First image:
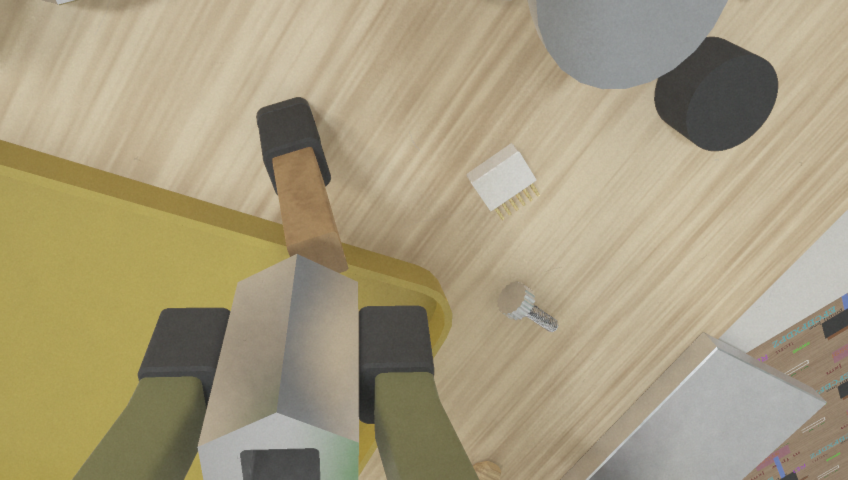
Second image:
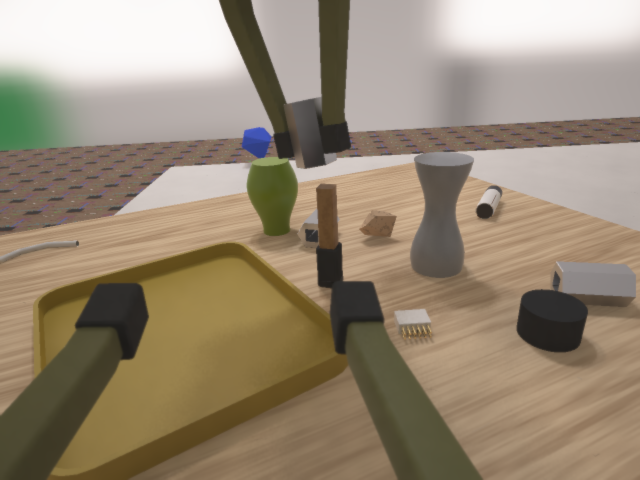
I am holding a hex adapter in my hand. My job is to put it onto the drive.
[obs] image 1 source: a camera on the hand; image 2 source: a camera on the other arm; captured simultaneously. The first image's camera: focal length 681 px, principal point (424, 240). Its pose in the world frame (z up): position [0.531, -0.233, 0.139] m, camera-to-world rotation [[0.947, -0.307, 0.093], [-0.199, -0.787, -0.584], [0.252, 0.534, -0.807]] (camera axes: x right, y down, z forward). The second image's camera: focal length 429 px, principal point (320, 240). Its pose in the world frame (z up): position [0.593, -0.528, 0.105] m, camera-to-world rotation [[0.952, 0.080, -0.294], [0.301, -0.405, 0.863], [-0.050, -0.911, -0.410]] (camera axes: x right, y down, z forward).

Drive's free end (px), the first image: (318, 258)
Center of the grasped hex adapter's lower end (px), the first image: (299, 308)
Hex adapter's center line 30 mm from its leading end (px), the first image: (284, 447)
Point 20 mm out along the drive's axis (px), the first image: (333, 326)
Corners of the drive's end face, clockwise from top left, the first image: (285, 246), (335, 230), (349, 270), (301, 285)
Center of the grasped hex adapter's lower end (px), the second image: (316, 164)
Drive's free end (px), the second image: (326, 186)
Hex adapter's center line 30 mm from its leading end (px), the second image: (305, 108)
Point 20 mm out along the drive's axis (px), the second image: (324, 151)
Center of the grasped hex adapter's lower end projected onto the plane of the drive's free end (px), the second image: (318, 185)
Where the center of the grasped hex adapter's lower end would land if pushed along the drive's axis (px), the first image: (292, 266)

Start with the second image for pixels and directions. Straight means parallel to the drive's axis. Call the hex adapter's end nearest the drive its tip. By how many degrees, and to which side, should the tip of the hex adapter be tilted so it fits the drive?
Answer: 8° to the left

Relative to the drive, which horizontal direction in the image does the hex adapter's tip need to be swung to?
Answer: Left

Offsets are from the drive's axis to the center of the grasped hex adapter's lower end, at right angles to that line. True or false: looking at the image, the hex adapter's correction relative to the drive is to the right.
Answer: True

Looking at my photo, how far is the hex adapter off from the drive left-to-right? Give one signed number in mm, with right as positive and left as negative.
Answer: -4.7 mm

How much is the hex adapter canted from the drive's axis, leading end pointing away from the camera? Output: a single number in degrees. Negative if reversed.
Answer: -5

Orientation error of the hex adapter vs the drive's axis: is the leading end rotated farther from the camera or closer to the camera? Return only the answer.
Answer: Closer

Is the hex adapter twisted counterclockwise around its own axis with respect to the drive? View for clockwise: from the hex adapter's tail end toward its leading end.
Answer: No

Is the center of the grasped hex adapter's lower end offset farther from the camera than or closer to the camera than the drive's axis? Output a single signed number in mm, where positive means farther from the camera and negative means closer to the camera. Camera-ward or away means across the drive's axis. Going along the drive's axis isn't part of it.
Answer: 1.6

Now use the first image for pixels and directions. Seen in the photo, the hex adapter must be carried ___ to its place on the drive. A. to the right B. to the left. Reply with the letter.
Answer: A

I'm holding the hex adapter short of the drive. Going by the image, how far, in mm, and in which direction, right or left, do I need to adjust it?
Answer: 4.9 mm, right
